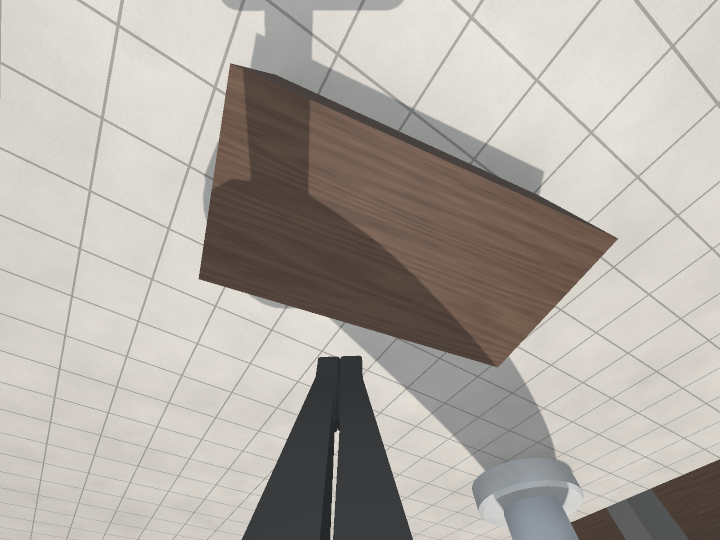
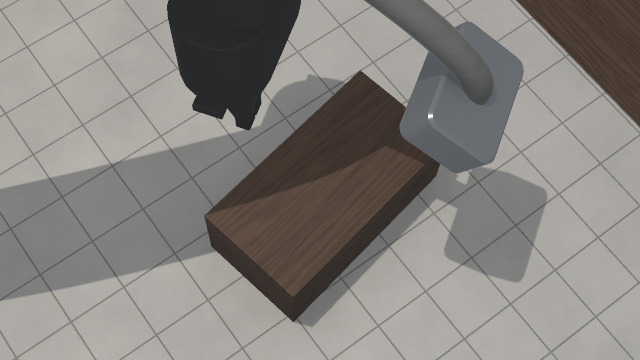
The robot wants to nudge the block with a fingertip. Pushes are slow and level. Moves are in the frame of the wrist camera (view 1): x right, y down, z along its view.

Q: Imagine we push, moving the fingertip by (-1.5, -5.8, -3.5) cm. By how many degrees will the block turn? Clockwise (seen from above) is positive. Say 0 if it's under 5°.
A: 31
